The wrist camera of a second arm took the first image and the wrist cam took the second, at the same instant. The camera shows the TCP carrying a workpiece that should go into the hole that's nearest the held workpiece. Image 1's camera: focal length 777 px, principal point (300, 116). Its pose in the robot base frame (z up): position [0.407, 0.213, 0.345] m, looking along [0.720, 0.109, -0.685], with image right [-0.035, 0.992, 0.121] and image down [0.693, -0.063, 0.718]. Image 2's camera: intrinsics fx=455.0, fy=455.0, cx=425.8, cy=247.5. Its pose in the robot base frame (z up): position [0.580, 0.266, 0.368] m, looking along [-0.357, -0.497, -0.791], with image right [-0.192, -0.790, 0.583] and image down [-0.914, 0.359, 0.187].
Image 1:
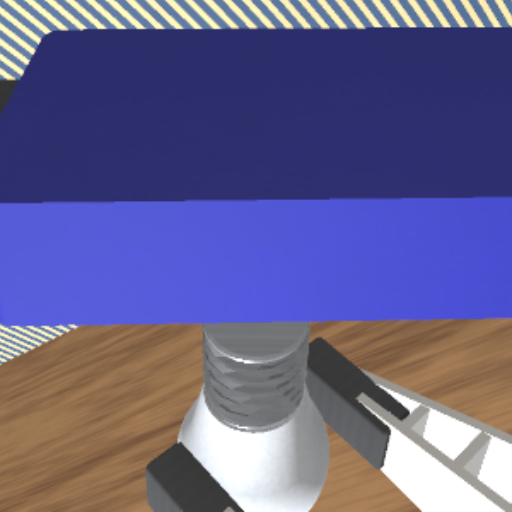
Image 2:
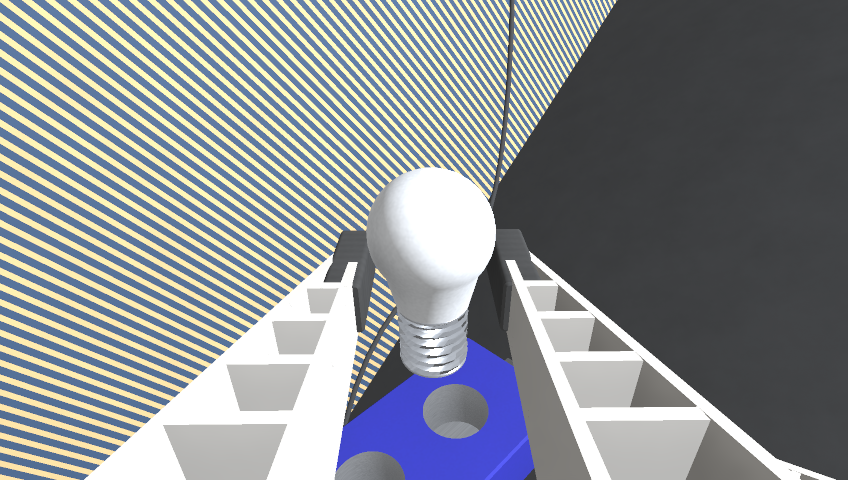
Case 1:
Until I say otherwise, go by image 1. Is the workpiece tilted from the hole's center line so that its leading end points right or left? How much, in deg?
right, 2 degrees
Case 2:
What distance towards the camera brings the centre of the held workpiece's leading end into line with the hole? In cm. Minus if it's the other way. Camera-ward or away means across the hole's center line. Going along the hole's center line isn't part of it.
0.21
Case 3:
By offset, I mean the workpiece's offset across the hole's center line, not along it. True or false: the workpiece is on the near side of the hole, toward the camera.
False
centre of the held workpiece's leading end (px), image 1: (256, 316)
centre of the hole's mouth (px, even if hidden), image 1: (218, 214)
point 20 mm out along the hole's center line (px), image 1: (225, 317)
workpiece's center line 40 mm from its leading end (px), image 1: (252, 469)
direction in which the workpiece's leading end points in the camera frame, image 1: [0.05, -0.84, -0.55]
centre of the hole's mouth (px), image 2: (455, 409)
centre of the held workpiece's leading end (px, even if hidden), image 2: (433, 355)
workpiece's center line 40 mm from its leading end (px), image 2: (430, 210)
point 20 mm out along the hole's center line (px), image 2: (453, 357)
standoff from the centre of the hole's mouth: 2.26 cm
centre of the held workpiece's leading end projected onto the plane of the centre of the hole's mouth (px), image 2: (437, 414)
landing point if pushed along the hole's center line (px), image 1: (252, 202)
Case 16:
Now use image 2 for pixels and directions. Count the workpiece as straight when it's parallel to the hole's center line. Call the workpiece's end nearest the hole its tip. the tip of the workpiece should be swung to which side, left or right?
right
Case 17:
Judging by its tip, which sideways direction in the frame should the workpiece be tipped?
Right
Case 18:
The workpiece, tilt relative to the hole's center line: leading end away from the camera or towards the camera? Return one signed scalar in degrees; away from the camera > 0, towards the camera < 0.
-2
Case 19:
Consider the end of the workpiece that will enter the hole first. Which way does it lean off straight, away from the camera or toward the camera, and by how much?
Toward the camera, 2°
